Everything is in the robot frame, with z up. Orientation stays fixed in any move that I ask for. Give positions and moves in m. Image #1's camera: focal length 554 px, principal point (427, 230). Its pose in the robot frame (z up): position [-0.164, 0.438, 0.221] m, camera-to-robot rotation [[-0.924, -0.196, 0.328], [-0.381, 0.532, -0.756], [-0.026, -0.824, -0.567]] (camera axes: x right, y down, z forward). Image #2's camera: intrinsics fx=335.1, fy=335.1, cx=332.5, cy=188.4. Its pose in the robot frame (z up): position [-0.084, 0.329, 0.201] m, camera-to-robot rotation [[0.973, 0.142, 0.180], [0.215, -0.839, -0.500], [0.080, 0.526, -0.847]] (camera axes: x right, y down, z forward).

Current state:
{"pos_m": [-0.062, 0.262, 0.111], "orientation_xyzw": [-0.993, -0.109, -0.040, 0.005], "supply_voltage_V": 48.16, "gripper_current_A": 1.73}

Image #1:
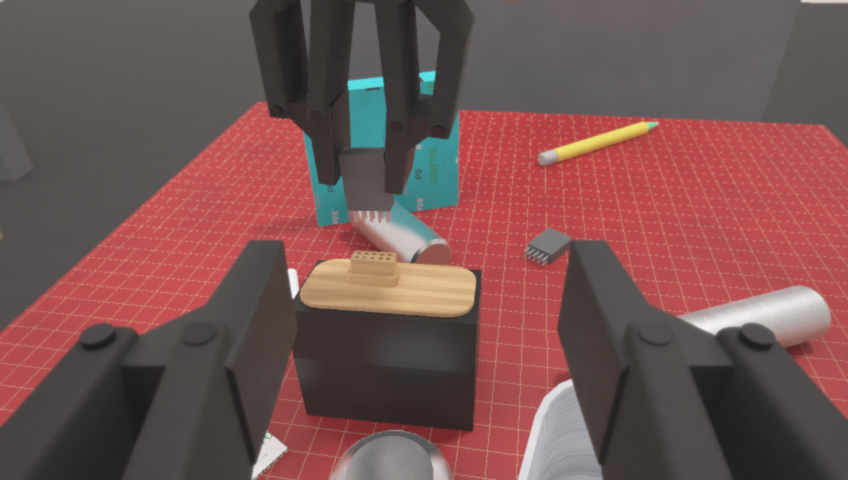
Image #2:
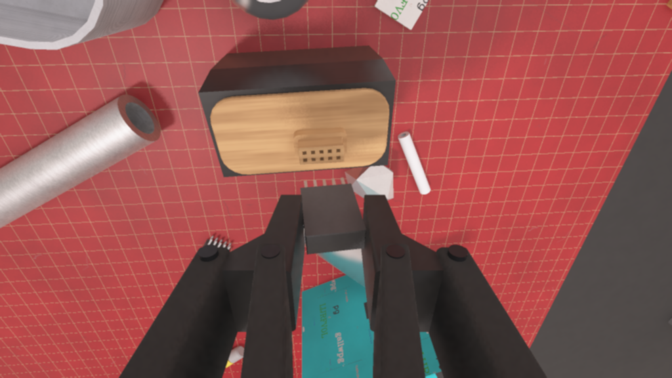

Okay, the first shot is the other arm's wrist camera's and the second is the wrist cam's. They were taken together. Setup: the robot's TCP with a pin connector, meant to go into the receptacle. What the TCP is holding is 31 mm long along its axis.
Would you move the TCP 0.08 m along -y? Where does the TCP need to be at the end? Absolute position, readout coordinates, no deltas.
[-0.062, 0.182, 0.111]
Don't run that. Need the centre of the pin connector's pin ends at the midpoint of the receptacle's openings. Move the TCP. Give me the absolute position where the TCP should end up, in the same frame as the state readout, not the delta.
[-0.063, 0.266, 0.095]
